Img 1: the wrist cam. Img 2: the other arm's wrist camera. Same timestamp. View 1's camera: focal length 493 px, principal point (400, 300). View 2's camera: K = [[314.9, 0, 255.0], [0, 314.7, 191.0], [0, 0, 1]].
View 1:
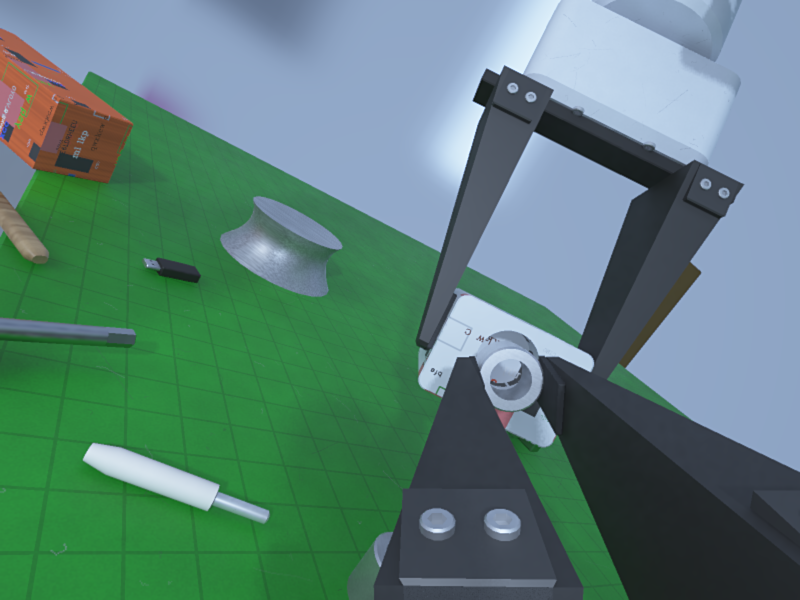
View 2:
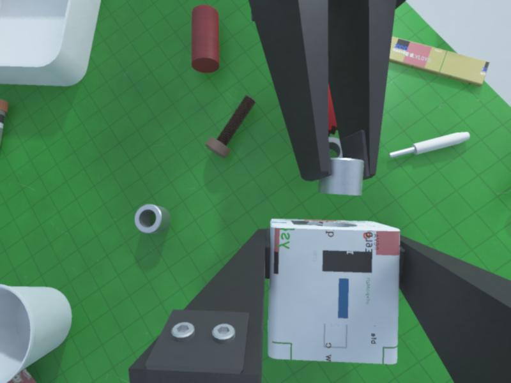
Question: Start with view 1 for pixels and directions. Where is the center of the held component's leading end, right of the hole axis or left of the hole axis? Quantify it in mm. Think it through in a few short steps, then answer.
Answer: Leading end at (502, 370), hole at (507, 362)
Gap along the axis ≈ 15.3 mm
Pushed straight in, it lands at (496, 362)
Its miss has a component of 11.1 px left
Scale that way ≈ 2.6 px/mm
Offset = 11.1 / 2.6 = 4.3 mm
So: left, 4.3 mm

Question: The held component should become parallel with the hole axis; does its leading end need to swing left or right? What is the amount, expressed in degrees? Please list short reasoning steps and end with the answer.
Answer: Leading end at (502, 370)
10 mm back along its center line: (507, 375)
If it were straight, that would be at (508, 377)
The difference has a component of 0.6 px left
At about 2.99 px/mm, that's 0.6 / 2.99 = 0.2 mm
Its back end leans asin(0.2 / 10) = 1° that way, so its leading end points right
So: left, 1°

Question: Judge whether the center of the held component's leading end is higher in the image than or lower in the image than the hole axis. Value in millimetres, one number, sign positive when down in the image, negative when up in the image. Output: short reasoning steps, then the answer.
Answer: Leading end at (502, 370), hole at (507, 362)
Gap along the axis ≈ 15.3 mm
Pushed straight in, it lands at (496, 362)
Its miss has a component of 0.4 px down in the image
Scale that way ≈ 2.55 px/mm
Offset = 0.4 / 2.55 = 0.2 mm
So: 0.2
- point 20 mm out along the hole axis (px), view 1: (517, 373)
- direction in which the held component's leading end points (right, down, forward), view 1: [0.06, -0.03, 1.00]
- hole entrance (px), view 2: (331, 224)
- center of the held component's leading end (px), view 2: (339, 193)
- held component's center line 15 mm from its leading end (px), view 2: (341, 164)
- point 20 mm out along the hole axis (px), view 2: (332, 184)
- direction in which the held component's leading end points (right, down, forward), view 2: [-0.06, 1.00, 0.03]
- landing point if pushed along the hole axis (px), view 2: (338, 224)

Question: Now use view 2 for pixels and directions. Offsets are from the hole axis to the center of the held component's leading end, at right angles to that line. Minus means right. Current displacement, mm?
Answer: -3.3 mm

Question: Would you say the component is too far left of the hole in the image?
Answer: No

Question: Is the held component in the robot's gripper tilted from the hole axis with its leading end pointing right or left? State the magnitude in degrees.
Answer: left, 3°

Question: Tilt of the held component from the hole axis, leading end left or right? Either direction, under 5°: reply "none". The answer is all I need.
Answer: none
